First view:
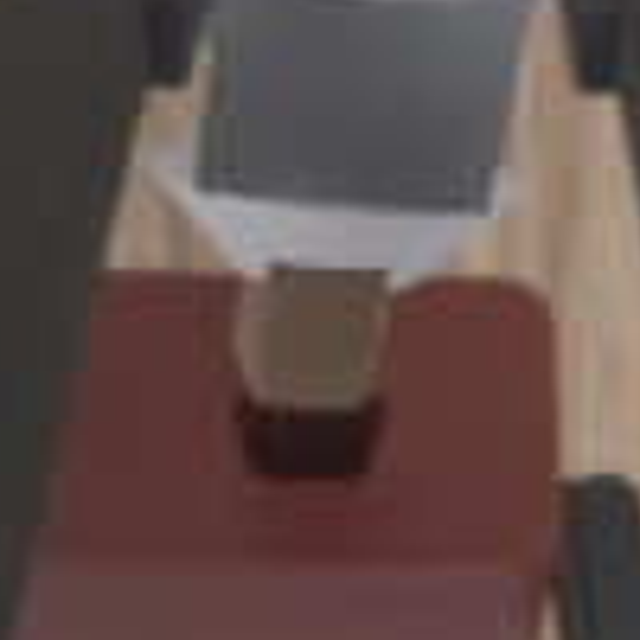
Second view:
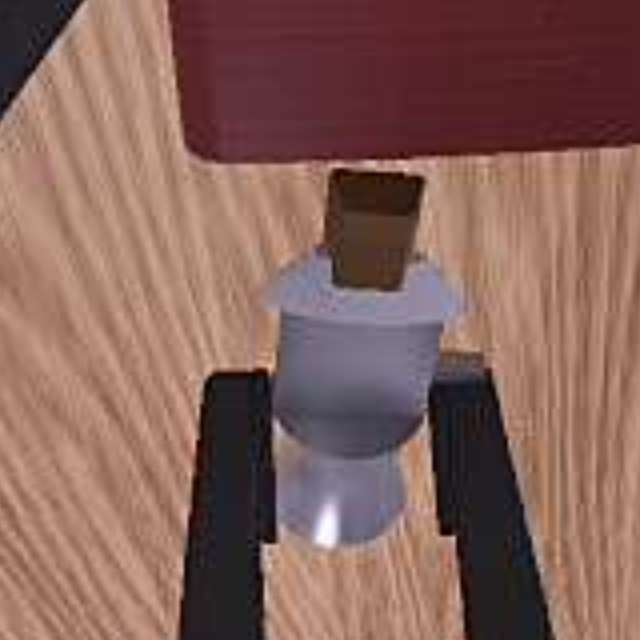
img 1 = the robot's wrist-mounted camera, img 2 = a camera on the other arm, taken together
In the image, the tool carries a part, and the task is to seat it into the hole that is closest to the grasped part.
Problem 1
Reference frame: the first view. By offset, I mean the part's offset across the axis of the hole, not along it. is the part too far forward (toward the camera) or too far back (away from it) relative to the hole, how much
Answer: too far forward, 1.6 mm
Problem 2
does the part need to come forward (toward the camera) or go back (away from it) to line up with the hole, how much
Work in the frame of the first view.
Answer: back, 1.6 mm
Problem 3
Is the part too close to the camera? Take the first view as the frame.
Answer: Yes.
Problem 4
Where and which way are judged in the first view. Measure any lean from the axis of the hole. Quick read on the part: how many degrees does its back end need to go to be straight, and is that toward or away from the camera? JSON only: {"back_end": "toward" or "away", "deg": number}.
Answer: {"back_end": "toward", "deg": 13}
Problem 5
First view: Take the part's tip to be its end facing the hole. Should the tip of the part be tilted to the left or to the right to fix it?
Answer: The tip should be tilted to the right.
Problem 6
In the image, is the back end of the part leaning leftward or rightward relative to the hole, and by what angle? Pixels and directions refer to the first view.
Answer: Rightward, 8°
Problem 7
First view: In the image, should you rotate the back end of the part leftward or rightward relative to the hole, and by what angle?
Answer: Leftward, 8°
